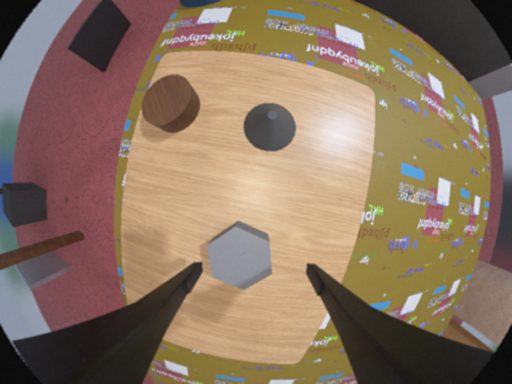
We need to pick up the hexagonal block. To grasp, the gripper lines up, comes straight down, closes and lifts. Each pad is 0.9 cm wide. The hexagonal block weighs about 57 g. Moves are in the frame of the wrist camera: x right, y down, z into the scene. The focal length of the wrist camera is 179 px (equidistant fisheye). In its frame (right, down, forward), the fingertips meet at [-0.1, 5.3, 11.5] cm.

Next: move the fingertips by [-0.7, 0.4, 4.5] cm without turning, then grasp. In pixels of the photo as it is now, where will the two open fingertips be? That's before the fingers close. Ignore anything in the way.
[208, 251] and [285, 253]

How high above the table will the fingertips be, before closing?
1.1 cm

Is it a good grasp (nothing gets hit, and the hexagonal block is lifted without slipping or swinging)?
Yes.
